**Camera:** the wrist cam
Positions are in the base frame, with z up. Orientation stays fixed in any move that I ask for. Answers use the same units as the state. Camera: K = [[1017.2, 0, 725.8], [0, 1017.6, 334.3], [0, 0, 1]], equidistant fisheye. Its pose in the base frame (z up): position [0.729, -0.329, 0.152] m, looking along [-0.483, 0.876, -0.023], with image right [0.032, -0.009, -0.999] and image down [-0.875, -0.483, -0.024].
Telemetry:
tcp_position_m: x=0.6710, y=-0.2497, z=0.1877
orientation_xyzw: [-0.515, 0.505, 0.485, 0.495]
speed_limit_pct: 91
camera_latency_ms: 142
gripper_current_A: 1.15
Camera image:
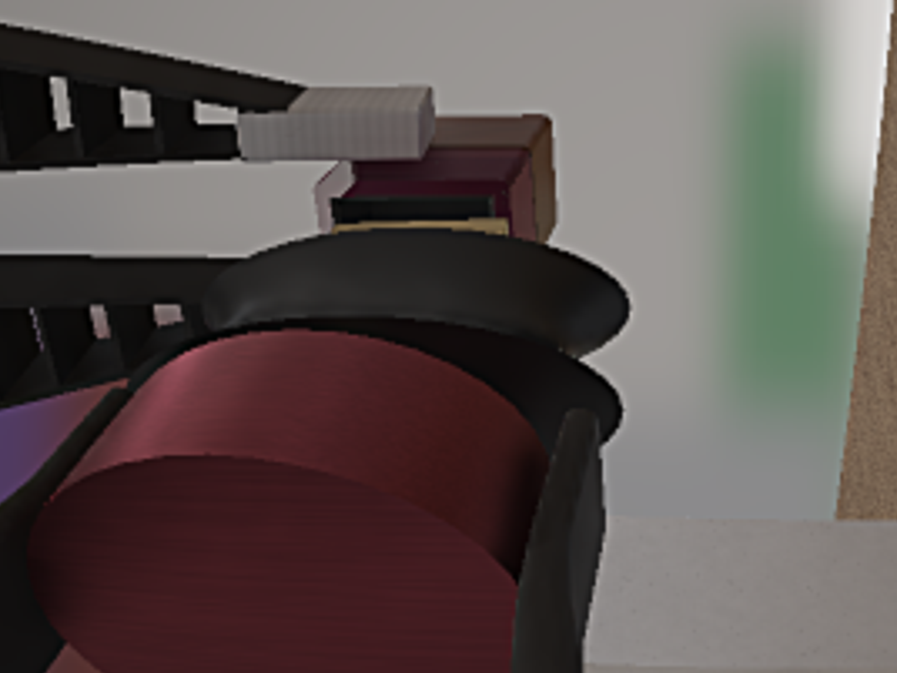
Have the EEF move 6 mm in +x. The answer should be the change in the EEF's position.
x=0.0060, y=0.0000, z=0.0000
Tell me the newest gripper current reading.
1.15 A
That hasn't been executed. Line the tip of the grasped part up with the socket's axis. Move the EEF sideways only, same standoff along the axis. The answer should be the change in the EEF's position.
x=-0.0053, y=0.0003, z=0.0081
